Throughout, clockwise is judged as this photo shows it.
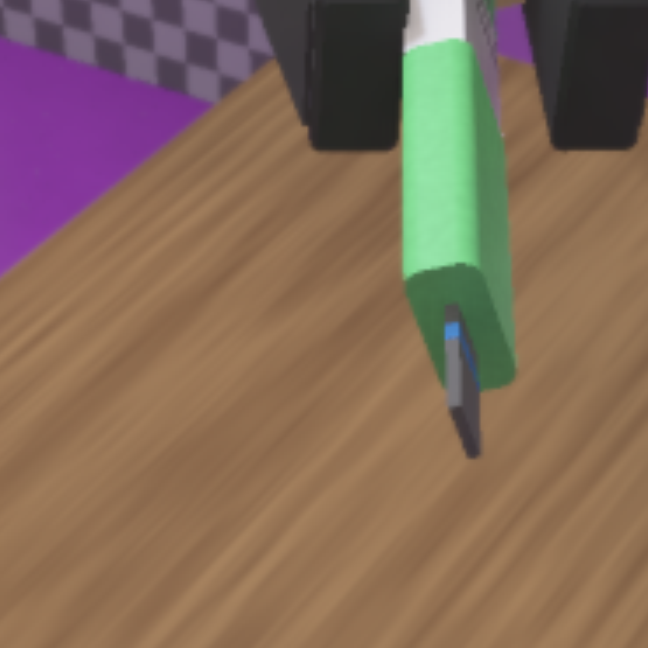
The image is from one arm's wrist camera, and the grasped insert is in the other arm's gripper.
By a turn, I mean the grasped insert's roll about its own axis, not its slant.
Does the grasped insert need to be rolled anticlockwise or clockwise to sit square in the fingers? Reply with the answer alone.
clockwise

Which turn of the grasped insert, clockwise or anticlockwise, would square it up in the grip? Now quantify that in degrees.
20° clockwise
